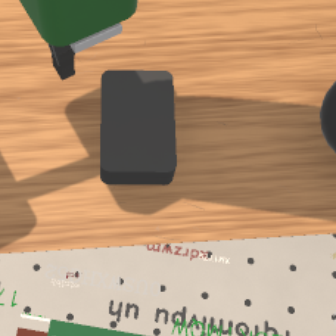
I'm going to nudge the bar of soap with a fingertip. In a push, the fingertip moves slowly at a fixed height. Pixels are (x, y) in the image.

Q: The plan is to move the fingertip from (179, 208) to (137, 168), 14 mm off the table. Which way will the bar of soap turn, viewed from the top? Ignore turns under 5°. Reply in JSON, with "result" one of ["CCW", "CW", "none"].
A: {"result": "CW"}
